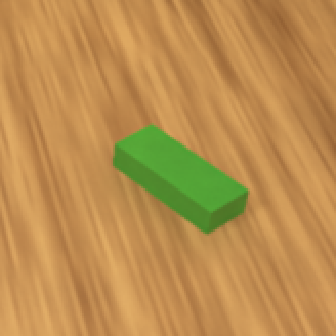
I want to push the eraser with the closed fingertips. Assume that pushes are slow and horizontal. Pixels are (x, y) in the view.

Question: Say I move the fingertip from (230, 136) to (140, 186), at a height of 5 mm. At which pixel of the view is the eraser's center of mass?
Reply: (178, 177)

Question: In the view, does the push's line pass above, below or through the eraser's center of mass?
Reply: Above it

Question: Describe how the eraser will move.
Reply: It slides, and turns counterclockwise by about 45° (seen from above).
